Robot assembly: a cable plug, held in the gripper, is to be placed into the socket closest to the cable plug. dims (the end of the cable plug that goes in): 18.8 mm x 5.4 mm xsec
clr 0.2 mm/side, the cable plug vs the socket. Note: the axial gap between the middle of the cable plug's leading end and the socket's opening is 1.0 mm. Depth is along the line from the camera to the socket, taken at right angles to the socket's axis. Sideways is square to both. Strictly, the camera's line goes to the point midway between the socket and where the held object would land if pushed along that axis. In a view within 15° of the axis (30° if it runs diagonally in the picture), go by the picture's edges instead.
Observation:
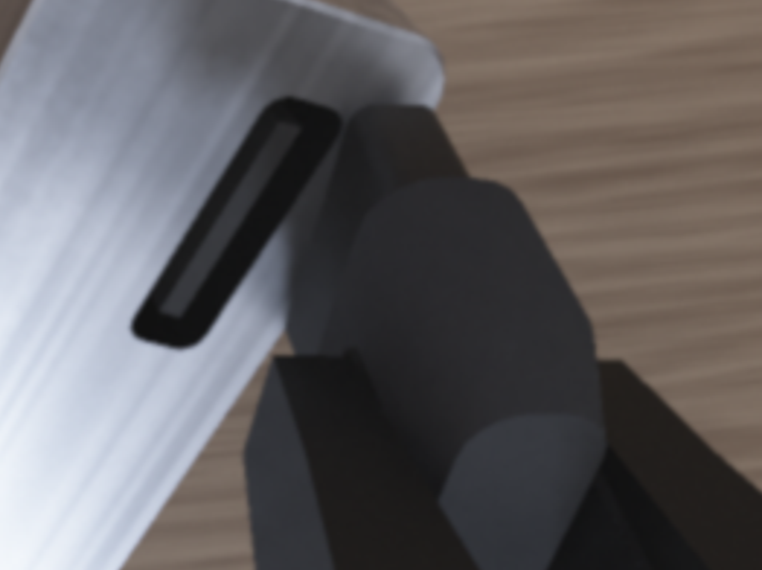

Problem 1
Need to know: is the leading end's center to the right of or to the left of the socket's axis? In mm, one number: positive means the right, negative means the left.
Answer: 6.3

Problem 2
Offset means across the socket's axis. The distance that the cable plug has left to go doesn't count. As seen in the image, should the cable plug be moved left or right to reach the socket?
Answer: Left

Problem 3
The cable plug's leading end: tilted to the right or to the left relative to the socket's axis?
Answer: Right

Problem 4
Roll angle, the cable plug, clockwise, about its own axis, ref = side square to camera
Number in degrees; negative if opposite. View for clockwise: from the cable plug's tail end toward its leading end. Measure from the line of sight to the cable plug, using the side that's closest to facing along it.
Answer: 32

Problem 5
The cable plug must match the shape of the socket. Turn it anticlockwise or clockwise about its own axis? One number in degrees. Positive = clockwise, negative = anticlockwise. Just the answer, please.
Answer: 20
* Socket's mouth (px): x=232, y=229
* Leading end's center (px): x=355, y=227
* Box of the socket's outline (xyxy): [120, 90, 353, 354]
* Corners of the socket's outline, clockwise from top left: x=273, y=90, x=353, y=114, x=194, y=354, x=120, y=336
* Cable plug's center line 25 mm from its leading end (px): x=483, y=510
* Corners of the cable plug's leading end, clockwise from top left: x=352, y=101, x=441, y=102, x=359, y=339, x=279, y=338
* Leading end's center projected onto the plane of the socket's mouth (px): x=349, y=218
